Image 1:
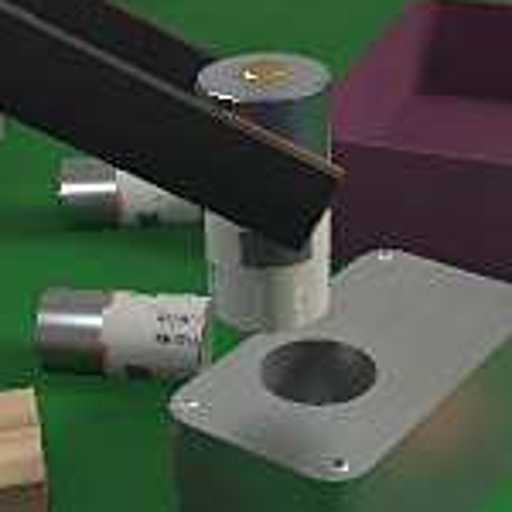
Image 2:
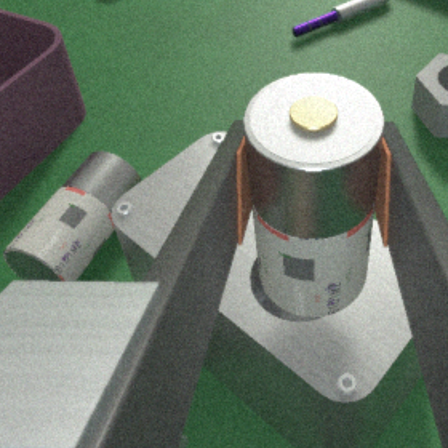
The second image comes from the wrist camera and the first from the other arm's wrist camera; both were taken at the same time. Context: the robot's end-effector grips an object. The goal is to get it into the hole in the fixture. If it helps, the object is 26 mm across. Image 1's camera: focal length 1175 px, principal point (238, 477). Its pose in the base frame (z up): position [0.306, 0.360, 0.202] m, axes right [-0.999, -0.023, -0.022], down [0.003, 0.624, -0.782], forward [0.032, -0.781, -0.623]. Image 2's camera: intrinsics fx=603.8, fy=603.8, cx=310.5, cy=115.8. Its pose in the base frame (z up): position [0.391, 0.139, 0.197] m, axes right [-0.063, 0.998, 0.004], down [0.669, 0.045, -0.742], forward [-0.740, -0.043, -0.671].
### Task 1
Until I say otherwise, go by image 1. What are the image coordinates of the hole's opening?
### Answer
(317, 371)
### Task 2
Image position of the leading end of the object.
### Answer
(269, 302)
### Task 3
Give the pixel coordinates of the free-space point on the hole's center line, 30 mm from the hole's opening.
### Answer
(320, 254)
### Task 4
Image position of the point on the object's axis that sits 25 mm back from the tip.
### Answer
(266, 195)
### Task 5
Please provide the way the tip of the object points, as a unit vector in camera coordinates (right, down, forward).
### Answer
[0.04, 0.78, 0.62]
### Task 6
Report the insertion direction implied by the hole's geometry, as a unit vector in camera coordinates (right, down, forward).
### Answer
[0.02, 0.78, 0.62]
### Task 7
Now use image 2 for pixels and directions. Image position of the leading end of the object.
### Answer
(313, 268)
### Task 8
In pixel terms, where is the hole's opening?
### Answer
(299, 276)
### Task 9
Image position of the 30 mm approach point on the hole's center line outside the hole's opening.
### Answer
(298, 206)
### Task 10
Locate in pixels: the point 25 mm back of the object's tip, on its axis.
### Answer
(313, 202)
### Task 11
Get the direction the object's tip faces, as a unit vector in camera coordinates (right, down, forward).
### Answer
[0.00, 0.73, 0.68]
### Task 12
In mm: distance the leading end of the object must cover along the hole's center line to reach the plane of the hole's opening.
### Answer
20.7 mm
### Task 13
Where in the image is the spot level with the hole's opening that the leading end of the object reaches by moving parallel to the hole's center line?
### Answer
(312, 313)
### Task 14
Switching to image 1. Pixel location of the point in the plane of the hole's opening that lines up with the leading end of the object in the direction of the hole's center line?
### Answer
(269, 381)
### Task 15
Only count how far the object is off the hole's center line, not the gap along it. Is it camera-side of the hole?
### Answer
Yes.
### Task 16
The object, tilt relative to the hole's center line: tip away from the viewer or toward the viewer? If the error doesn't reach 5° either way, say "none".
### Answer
none
